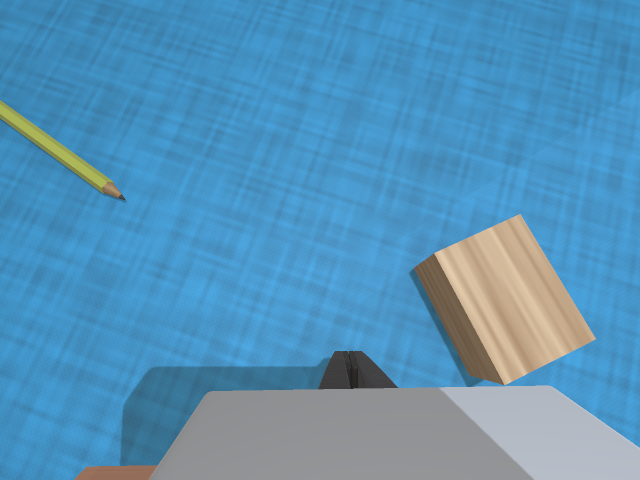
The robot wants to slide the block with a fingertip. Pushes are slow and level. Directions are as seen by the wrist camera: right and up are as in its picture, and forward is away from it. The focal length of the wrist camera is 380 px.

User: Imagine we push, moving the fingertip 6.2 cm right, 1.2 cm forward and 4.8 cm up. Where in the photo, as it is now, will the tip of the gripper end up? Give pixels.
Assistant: (496, 245)

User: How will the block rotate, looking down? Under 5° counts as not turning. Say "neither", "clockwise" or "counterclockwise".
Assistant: clockwise
